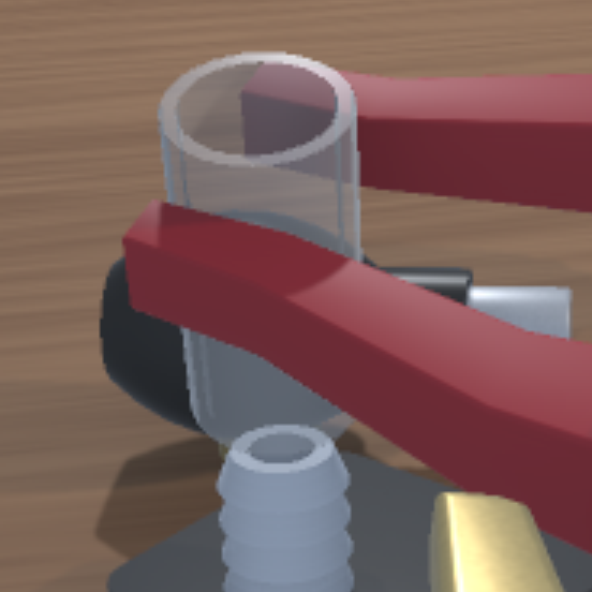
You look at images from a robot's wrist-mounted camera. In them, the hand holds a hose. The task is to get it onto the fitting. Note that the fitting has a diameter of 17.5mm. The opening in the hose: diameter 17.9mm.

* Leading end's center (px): (278, 394)
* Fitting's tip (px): (281, 448)
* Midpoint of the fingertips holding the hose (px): (202, 178)
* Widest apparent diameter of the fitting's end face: 104 px
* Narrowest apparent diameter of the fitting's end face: 48 px
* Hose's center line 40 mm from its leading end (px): (259, 132)
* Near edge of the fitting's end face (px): (282, 472)
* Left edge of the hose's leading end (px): (190, 400)
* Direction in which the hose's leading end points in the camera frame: [0.03, 0.78, 0.62]
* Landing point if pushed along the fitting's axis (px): (283, 482)

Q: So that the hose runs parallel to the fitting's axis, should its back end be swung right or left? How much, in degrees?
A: Right, 1°

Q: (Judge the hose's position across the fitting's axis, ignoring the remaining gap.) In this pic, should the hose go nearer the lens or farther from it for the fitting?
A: Farther

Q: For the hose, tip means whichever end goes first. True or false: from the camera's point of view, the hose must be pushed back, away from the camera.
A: True

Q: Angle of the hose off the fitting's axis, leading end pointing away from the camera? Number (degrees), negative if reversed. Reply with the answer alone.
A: 18

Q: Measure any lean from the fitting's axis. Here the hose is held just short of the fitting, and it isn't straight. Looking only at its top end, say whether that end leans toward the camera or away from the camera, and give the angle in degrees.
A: Toward the camera, 18°
